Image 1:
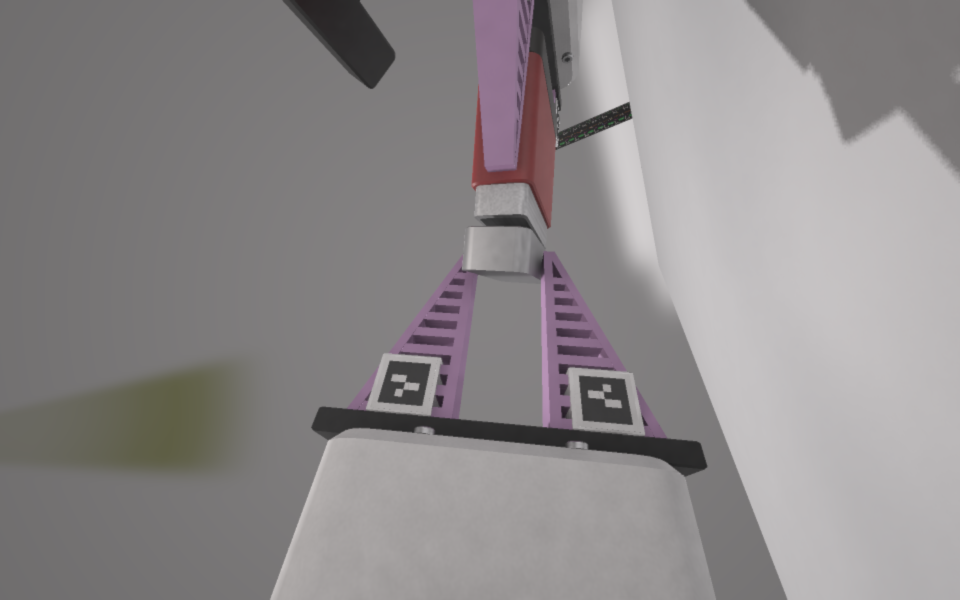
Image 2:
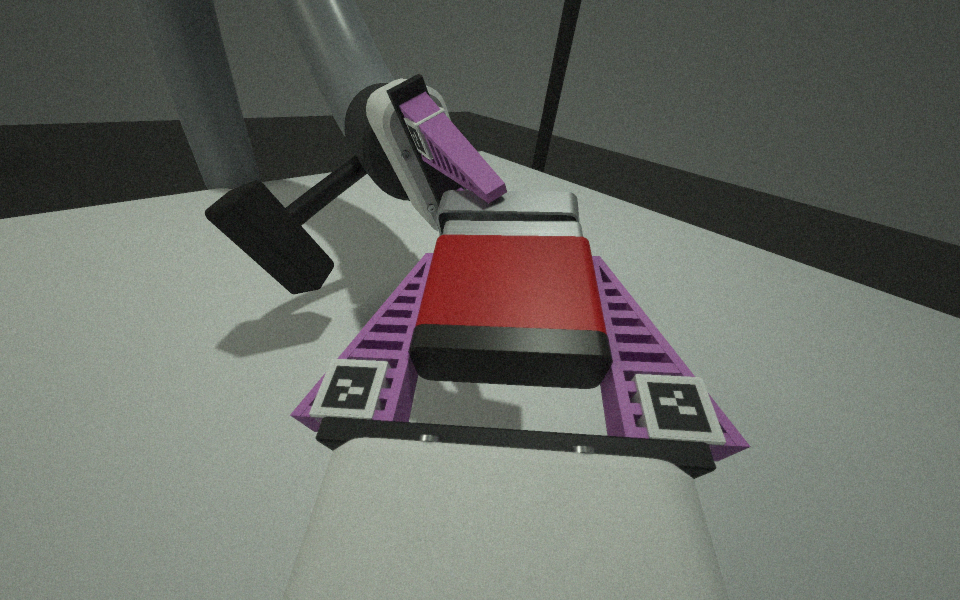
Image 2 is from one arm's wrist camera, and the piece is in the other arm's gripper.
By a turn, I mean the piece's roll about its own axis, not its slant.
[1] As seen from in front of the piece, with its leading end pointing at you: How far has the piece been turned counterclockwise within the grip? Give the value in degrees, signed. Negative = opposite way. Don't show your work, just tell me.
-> -13
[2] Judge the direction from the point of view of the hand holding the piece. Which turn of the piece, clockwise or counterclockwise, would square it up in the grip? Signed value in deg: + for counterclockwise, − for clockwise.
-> -13
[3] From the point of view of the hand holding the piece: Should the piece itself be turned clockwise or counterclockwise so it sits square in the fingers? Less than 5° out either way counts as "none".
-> Clockwise
